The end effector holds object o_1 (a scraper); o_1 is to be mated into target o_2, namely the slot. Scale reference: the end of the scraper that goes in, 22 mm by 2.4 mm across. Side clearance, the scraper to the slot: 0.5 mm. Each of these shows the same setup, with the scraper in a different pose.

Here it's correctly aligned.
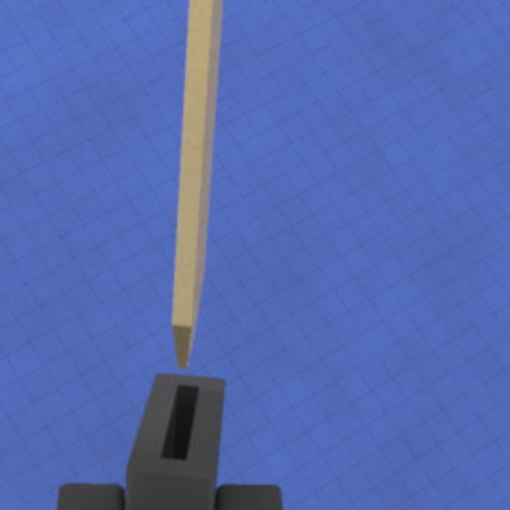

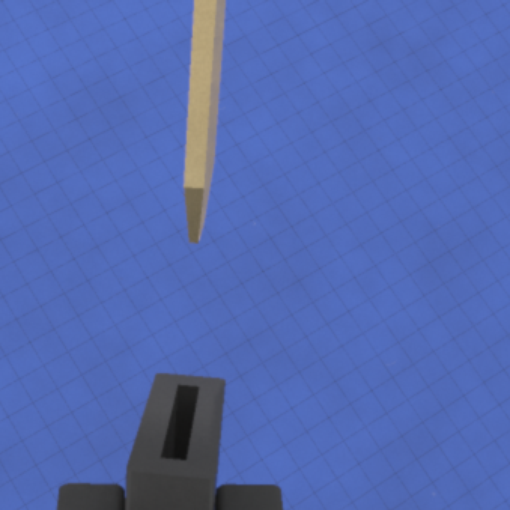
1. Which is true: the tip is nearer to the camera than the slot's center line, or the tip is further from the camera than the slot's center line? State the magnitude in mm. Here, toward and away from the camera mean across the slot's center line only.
4 mm further
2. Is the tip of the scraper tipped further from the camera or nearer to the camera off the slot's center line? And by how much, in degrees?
0°
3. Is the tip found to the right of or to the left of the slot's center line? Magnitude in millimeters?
0 mm

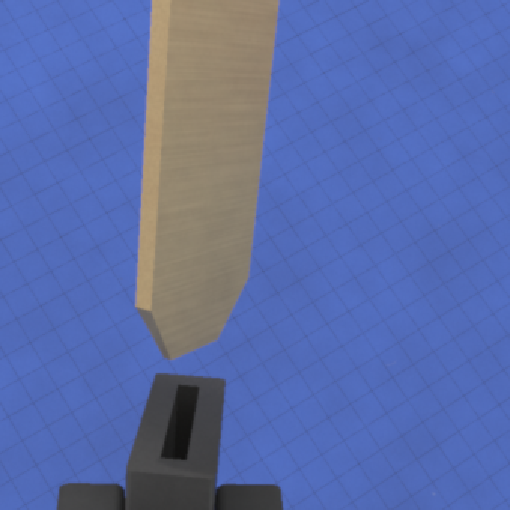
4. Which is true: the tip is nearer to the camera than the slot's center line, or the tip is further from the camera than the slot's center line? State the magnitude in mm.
3 mm nearer
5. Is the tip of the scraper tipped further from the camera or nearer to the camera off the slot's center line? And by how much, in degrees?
1° nearer
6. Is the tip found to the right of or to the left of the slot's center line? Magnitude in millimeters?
1 mm right

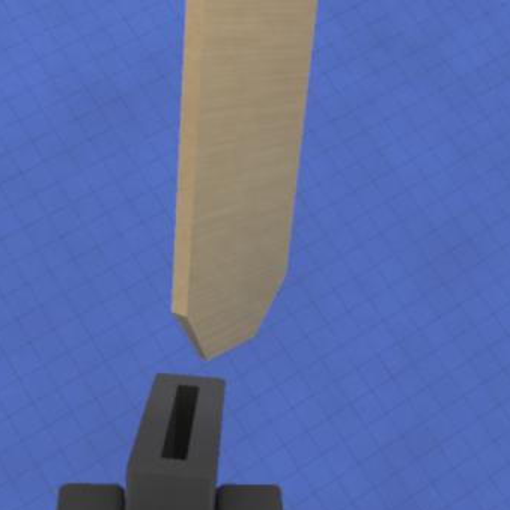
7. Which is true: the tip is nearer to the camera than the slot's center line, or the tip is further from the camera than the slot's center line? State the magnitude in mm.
1 mm nearer
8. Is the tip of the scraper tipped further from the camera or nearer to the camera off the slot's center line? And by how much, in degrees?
3° further
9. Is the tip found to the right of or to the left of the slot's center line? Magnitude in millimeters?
6 mm right

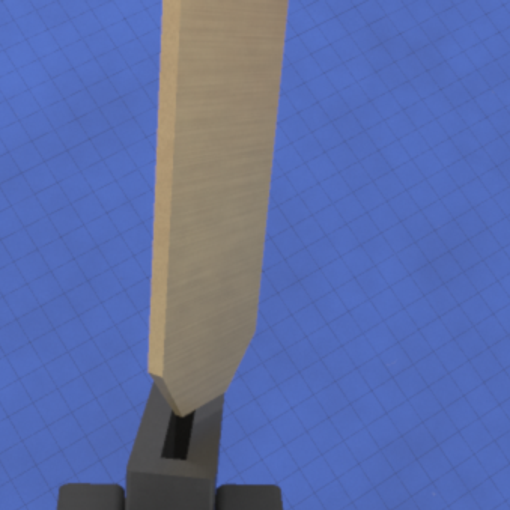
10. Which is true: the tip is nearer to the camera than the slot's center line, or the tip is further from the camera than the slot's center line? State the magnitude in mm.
0 mm
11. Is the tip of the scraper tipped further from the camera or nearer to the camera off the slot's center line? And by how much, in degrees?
1° further
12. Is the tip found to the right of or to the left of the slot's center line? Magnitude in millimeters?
3 mm right

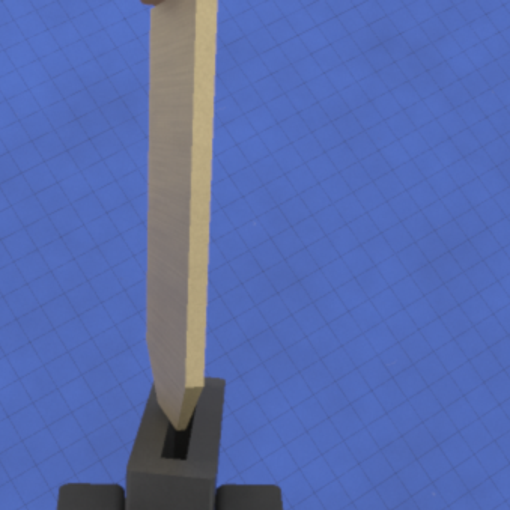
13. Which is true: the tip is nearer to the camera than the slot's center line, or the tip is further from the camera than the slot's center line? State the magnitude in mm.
1 mm nearer
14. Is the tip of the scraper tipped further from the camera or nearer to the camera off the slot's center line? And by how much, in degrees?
6° nearer
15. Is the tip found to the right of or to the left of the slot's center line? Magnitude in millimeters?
2 mm left

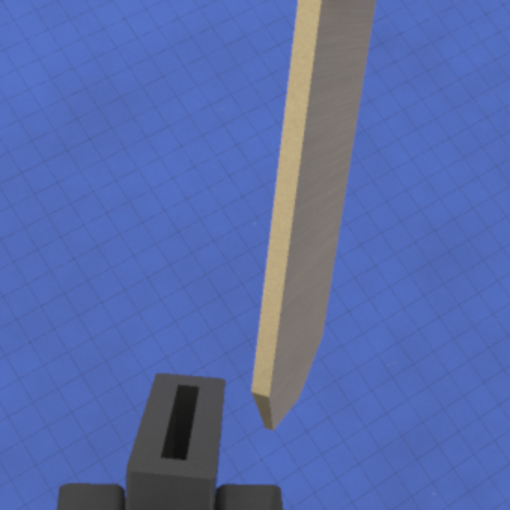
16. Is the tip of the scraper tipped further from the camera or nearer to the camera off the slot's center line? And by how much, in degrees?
3° further
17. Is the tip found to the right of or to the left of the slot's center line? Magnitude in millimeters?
14 mm right

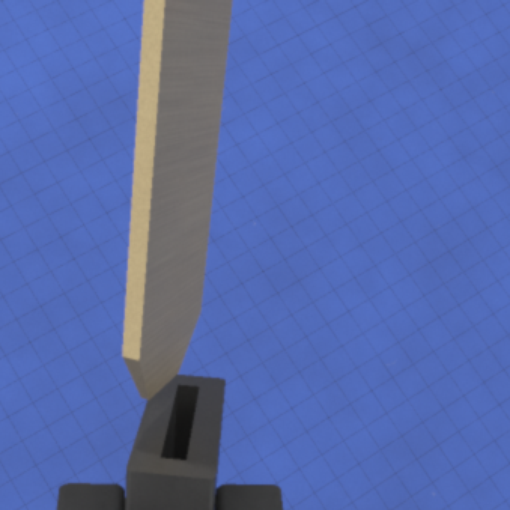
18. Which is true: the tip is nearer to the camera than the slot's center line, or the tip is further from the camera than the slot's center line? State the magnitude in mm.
1 mm further
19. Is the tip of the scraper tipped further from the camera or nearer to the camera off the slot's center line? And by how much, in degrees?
0°
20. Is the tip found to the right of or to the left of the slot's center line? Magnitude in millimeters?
3 mm left
